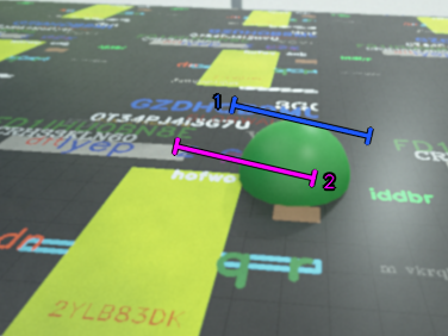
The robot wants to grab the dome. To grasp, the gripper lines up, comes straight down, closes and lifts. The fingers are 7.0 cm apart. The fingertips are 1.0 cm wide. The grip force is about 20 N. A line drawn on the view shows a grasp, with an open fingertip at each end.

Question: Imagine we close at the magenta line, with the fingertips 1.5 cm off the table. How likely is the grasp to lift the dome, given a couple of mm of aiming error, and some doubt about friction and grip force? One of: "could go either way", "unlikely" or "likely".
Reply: unlikely
